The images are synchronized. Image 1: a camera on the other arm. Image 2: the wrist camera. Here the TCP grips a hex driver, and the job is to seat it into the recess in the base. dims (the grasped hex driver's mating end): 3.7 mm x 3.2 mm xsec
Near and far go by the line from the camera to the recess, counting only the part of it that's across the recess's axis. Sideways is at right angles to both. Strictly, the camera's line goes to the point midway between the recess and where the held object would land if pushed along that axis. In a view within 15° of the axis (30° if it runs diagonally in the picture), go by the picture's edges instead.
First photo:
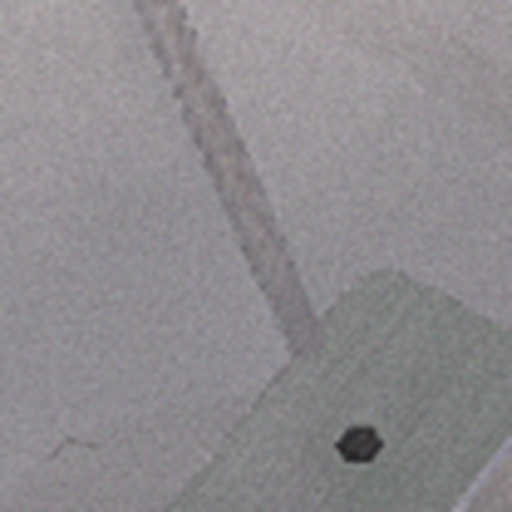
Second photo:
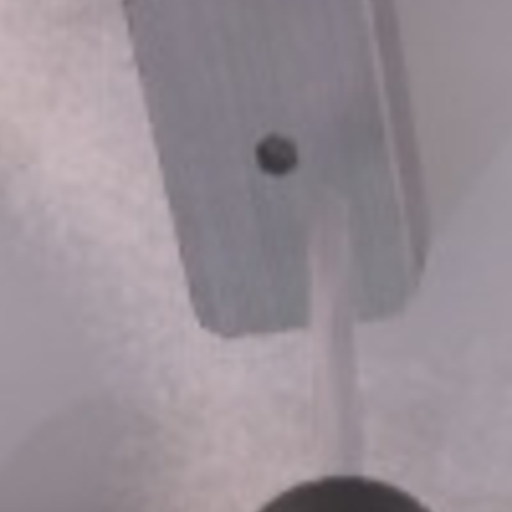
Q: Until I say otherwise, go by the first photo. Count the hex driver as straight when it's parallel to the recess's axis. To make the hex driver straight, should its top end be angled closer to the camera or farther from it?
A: It should be angled closer to the camera.
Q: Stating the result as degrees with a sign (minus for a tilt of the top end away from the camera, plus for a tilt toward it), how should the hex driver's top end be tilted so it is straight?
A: +6°
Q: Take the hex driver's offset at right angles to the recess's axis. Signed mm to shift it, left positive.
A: -2.0 mm
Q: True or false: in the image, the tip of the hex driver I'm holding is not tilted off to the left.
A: True
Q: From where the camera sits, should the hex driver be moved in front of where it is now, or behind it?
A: in front
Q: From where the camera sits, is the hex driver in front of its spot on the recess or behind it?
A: behind
